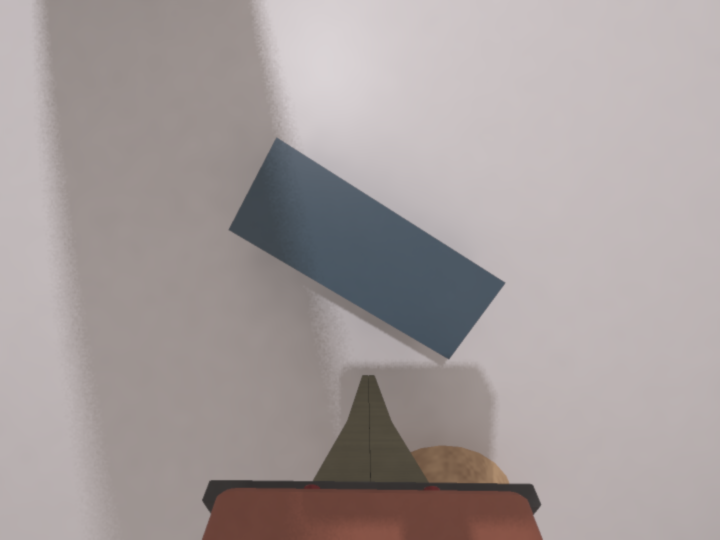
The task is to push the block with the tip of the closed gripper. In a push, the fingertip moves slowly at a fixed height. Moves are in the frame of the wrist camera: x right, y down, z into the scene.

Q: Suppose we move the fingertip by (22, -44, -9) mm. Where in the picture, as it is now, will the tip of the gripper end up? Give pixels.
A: (422, 281)

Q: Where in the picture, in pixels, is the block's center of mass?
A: (368, 251)

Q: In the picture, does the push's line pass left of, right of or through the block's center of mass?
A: Right of it

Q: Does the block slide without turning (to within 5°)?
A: No.

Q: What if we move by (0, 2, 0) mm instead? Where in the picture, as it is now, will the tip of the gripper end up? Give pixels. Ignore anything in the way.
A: (368, 384)

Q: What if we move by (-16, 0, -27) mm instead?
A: (324, 406)
